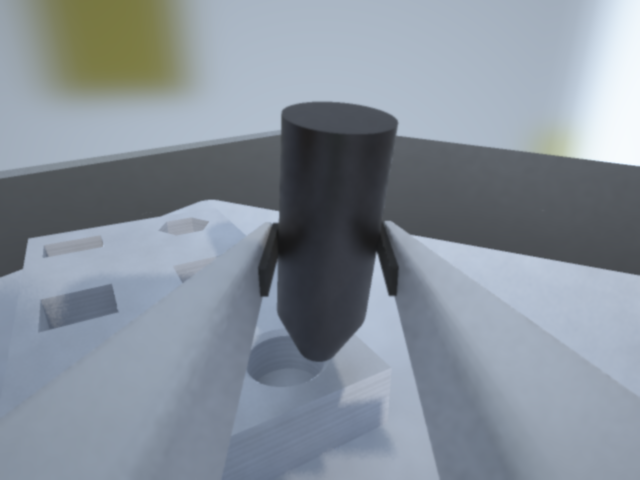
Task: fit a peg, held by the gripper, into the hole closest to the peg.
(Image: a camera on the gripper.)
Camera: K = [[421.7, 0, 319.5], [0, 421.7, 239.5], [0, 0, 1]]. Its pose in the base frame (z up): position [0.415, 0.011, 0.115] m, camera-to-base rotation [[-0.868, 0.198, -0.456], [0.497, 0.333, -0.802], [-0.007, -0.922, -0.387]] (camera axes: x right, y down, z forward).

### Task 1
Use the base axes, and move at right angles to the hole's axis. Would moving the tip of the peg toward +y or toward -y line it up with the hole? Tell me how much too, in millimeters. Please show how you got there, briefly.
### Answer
Move to the right ≈ -10.7 mm, along [-0.90, 0.44, 0.00]
Move away from the viewer ≈ 8.0 mm, along [-0.44, -0.90, 0.00]
y: -10.7 × 0.44 + 8.0 × -0.9 = -11.9 mm
=> -y, 11.9 mm

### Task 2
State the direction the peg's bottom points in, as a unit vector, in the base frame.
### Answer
[0.00, -0.17, -0.99]

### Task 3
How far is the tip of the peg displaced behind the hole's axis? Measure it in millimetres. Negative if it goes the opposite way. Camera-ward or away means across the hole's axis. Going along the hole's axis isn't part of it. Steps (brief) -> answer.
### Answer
Bottom at (317, 346), hole at (285, 354)
Gap along the axis ≈ 8.7 mm
Pushed straight in, it lands at (318, 369)
Its miss has a component of 15.7 px toward the viewer
Scale that way ≈ 1.97 px/mm
Offset = 15.7 / 1.97 = 8.0 mm
=> -8.0

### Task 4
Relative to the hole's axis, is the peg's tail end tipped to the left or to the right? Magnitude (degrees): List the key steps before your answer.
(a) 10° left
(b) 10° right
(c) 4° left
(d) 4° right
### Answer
Bottom at (317, 346)
50 mm back along its center line: (331, 204)
If it were straight, that would be at (316, 193)
The difference has a component of 13.3 px to the right
At about 3.82 px/mm, that's 13.3 / 3.82 = 3.5 mm
Its tail end leans asin(3.5 / 50) = 4° that way, so its bottom points to the left
=> d

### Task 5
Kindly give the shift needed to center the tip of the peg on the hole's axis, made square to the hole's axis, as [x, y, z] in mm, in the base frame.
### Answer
[6.1, -11.9, 0.0]

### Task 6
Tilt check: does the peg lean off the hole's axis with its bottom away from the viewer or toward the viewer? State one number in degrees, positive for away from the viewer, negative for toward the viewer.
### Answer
9

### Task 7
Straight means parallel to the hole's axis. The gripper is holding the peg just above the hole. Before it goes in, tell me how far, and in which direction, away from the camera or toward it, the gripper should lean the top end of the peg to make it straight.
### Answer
9 degrees, away from the camera

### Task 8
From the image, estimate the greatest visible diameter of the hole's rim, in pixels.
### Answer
80 px

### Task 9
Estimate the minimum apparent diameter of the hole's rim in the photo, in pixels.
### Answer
51 px

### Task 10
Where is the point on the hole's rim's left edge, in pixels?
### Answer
(244, 356)

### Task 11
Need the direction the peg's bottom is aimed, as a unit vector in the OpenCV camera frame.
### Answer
[-0.07, 0.85, 0.52]
